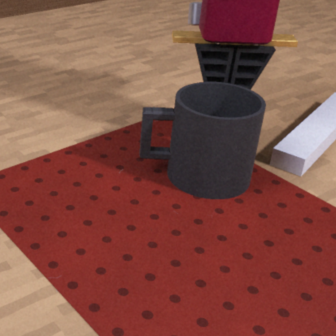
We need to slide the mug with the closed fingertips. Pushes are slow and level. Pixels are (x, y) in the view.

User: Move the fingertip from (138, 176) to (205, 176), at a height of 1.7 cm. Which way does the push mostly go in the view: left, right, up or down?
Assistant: right

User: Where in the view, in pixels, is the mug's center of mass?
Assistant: (206, 144)

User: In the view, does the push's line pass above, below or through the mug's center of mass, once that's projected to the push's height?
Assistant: Below it

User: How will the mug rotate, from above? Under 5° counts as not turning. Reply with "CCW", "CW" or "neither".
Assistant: CCW
